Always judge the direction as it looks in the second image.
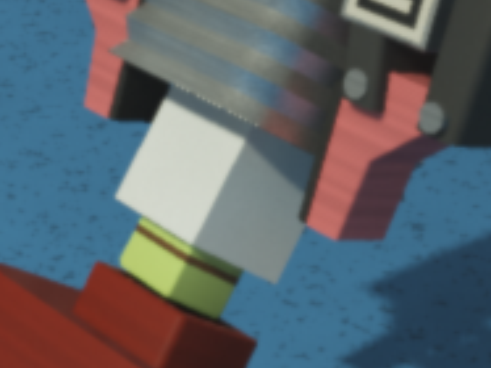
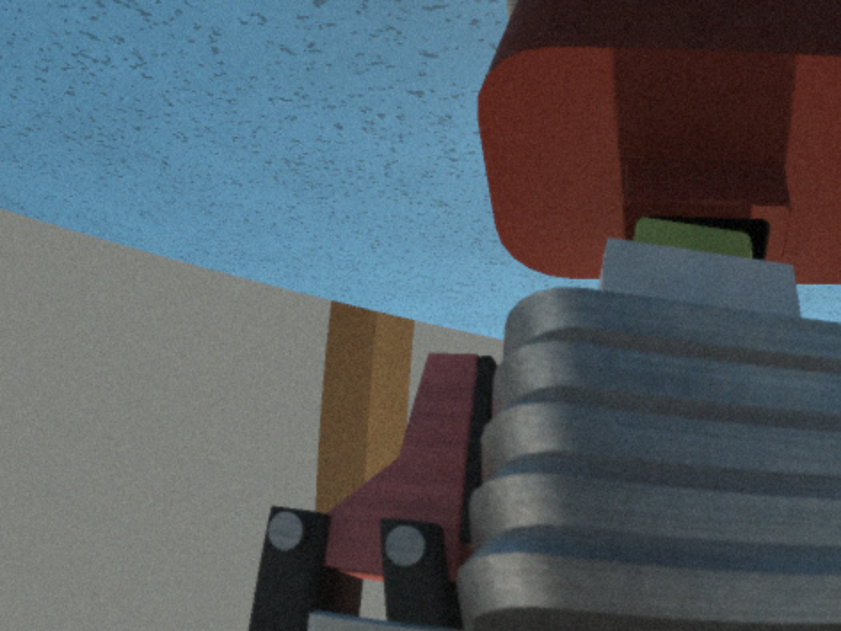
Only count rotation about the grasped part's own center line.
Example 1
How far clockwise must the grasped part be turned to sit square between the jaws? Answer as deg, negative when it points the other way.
-11
